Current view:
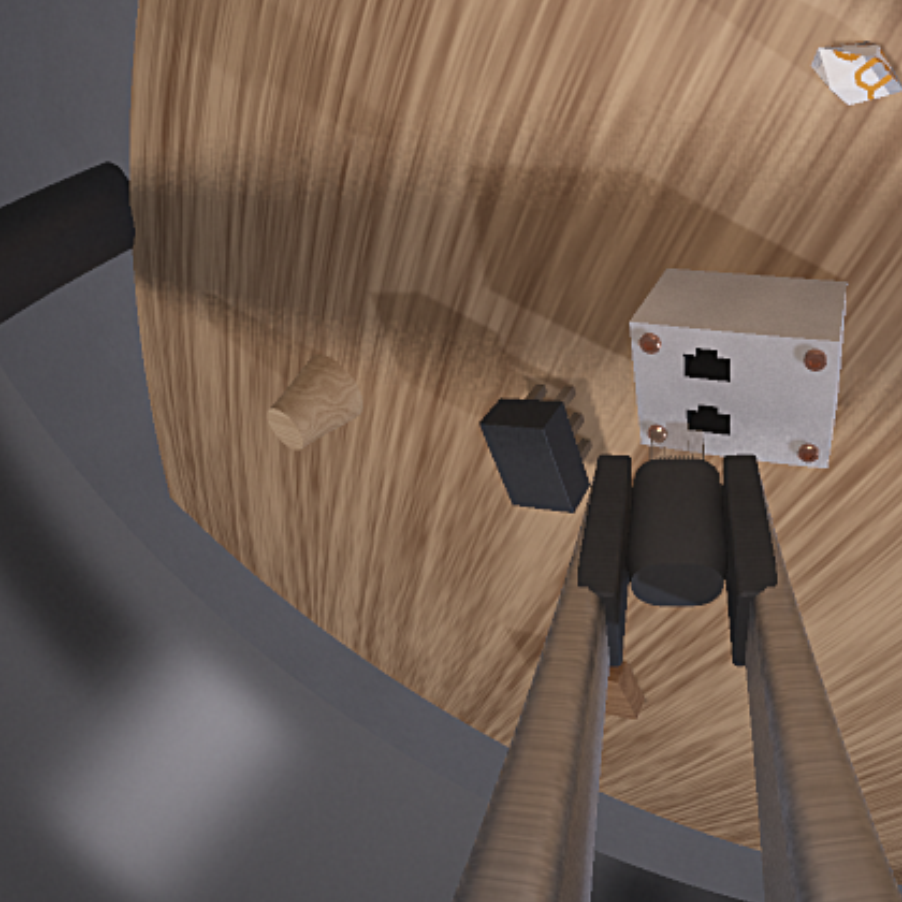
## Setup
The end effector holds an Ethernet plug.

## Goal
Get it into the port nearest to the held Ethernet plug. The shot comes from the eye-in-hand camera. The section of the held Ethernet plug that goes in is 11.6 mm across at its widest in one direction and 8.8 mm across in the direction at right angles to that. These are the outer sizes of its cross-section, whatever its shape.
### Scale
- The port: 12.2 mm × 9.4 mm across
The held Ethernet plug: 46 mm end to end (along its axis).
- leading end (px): [677, 441]
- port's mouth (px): [706, 368]
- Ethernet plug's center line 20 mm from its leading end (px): [677, 494]
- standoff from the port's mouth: 27.5 mm
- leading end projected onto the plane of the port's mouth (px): [706, 376]
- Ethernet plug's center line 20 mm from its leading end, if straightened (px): [649, 501]
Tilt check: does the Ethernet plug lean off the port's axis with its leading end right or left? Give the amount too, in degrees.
13° left
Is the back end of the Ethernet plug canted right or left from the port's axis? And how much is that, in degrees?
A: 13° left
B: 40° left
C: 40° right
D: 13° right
D
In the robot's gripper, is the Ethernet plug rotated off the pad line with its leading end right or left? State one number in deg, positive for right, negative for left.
0
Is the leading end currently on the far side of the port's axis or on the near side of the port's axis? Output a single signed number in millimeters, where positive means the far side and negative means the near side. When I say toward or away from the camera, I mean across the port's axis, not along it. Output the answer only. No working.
+2.4
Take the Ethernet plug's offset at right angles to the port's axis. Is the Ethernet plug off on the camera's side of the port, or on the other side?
the other side
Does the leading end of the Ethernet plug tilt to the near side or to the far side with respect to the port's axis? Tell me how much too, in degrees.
13° to the far side
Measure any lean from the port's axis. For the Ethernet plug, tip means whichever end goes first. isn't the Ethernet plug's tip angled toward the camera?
no
